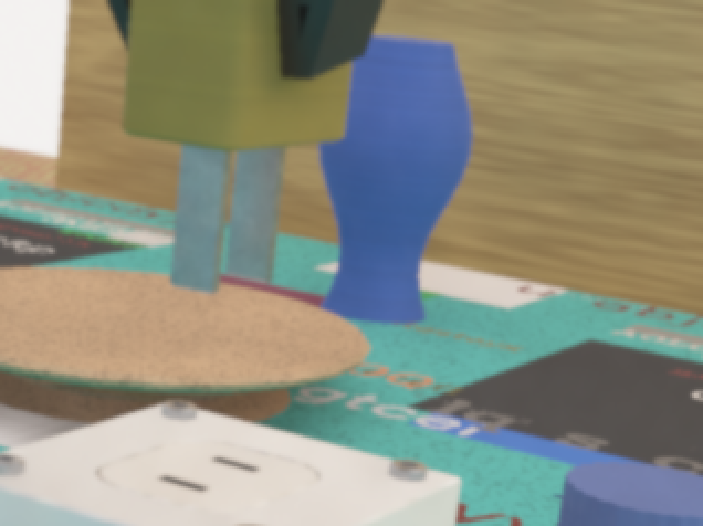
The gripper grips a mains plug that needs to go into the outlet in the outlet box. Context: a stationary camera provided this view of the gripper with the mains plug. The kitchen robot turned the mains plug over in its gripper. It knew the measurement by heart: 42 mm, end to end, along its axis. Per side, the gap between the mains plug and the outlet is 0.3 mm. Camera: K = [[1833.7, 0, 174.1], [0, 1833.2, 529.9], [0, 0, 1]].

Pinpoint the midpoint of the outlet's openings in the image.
(210, 473)
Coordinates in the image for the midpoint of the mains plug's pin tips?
(221, 284)
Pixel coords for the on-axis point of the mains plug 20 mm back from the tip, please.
(237, 124)
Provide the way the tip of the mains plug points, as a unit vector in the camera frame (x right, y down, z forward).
[-0.09, 0.94, 0.32]
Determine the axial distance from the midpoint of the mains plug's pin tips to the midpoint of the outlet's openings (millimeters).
24.8
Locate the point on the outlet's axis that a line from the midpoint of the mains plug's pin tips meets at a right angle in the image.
(228, 286)
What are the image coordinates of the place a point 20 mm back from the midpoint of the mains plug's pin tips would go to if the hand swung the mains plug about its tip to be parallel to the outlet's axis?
(237, 124)
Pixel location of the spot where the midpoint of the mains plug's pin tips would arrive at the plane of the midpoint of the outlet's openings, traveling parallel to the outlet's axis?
(203, 471)
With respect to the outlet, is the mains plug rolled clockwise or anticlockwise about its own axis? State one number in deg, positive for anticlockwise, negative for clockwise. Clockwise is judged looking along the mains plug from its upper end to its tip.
-1
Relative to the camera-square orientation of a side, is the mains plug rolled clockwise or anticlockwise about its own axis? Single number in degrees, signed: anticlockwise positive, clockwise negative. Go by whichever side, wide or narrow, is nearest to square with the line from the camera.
-32
